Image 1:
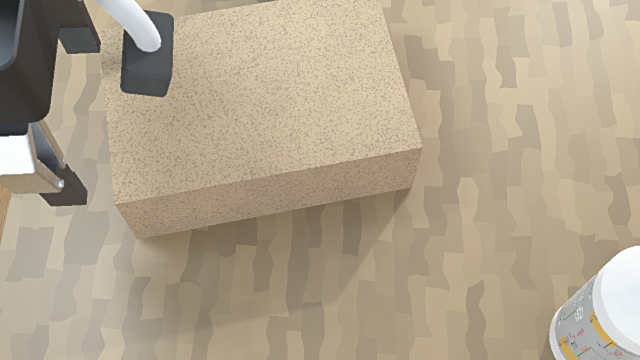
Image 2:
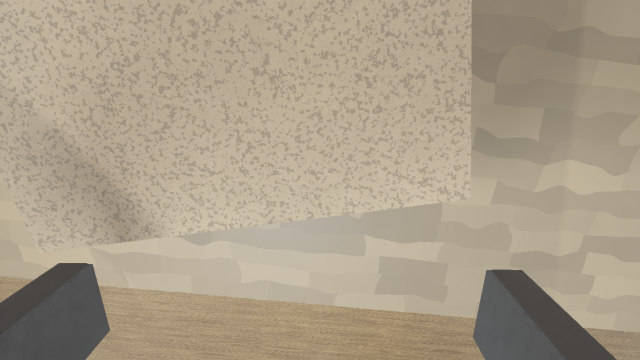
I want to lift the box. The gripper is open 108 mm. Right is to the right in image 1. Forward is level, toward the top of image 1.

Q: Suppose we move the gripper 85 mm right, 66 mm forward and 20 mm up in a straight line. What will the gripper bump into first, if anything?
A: Nothing
